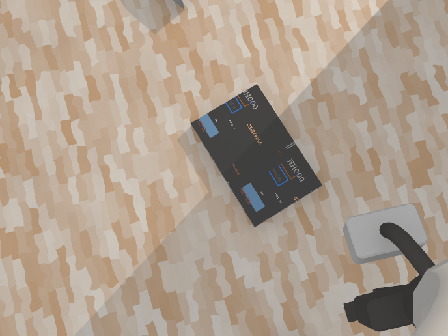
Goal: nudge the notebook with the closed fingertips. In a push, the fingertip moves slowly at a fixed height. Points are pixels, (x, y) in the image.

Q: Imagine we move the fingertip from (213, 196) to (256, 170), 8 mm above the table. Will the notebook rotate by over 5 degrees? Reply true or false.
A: true
